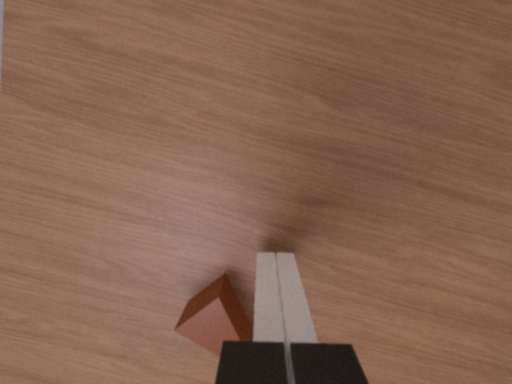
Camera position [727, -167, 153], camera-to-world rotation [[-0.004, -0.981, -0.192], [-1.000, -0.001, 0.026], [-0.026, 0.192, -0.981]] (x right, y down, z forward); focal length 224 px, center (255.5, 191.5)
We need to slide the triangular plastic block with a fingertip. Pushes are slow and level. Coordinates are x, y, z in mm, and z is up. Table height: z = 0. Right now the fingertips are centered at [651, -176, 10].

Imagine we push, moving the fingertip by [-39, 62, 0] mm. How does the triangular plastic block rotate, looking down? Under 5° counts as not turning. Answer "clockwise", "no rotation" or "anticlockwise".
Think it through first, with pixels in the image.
The push goes from [275, 259] to [189, 308].
In the image, it goes mostly left.
The center of mass is at [221, 319]. Projected to the push's height, it's at [222, 314].
The push's line passes above the center of mass.
Pushing left, above the center of mass, turns it counterclockwise.
Answer: anticlockwise
